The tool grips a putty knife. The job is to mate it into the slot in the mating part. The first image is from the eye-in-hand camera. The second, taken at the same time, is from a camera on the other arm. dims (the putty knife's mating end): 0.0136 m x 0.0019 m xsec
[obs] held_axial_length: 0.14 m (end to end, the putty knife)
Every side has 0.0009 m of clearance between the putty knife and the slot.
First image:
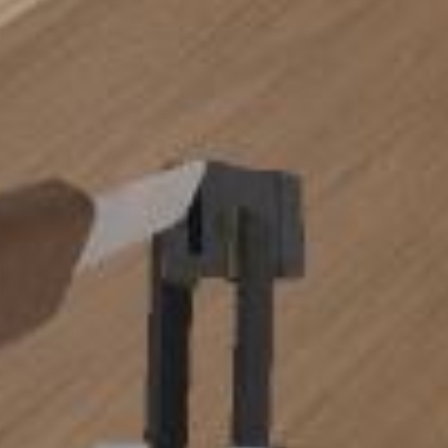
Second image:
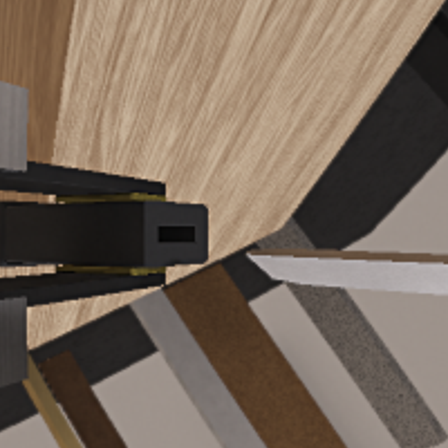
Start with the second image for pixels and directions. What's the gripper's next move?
Swing the putty knife's back end 11° to the far side, pivoting on its tip. Twist it 29° counterclockwise, as seen from its back end. Move the putty knife 6.7 mm toward the top of the picture and 6.1 mm to the near side. Then push it straight in.
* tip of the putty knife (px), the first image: [194, 187]
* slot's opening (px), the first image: [193, 219]
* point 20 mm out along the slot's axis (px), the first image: [161, 216]
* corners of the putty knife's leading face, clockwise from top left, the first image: [203, 161], [207, 163], [185, 213], [182, 211]
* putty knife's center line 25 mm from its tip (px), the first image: [154, 204]
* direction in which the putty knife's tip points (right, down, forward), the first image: [0.46, -0.23, 0.86]
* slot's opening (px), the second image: [178, 234]
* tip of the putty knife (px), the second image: [260, 265]
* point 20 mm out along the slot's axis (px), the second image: [256, 234]
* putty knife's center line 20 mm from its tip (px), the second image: [338, 269]
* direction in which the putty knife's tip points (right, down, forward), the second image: [-0.71, -0.02, 0.70]
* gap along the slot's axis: 18.0 mm
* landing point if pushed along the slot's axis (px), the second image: [192, 263]
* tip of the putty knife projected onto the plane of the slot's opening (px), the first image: [221, 192]

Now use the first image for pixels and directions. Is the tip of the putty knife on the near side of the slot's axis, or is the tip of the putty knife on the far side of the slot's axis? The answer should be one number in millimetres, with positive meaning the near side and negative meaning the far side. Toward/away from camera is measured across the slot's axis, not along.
5.8

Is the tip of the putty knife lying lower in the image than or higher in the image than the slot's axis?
higher

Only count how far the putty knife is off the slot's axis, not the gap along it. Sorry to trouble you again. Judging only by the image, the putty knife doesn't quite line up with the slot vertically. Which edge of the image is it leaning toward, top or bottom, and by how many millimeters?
Top, 7.0 mm
